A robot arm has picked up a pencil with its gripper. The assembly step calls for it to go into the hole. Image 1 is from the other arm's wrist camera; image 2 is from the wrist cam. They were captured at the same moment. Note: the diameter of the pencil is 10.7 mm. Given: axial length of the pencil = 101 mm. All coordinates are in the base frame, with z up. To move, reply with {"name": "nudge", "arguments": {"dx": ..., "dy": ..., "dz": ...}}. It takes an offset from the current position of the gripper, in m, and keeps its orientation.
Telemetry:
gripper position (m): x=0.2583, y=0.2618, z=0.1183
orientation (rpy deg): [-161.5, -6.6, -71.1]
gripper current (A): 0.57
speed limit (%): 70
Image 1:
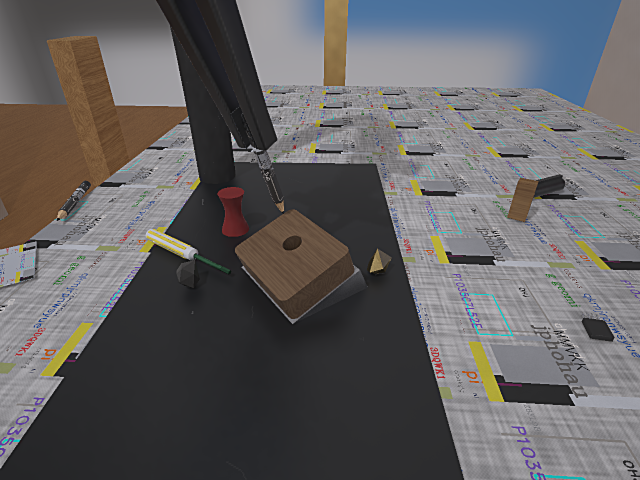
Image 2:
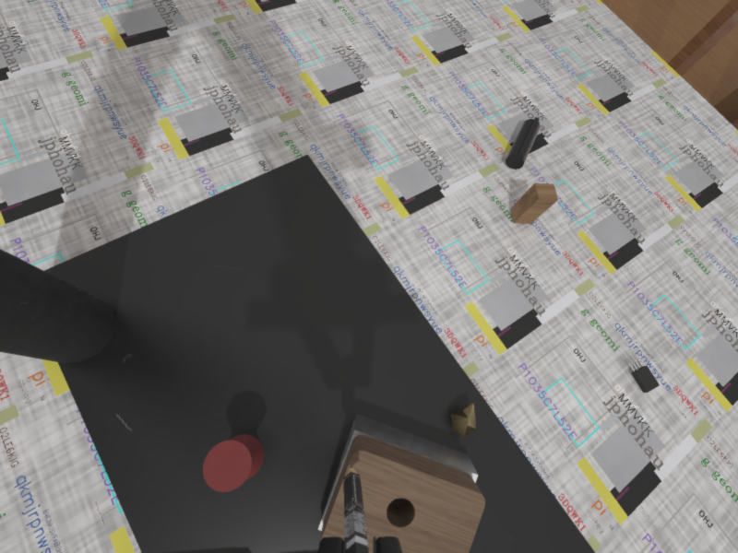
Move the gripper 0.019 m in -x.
{"name": "nudge", "arguments": {"dx": -0.0190, "dy": 0.0000, "dz": 0.0000}}
